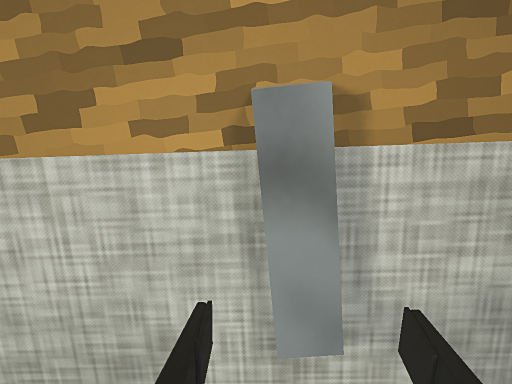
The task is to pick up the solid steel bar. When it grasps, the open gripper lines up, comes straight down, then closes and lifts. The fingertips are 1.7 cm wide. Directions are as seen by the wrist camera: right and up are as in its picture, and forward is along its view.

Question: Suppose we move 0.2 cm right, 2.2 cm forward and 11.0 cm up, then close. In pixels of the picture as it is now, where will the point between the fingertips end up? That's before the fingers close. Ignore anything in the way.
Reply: [305, 26]

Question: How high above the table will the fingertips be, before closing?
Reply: 1.1 cm

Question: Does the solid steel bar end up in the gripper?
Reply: No
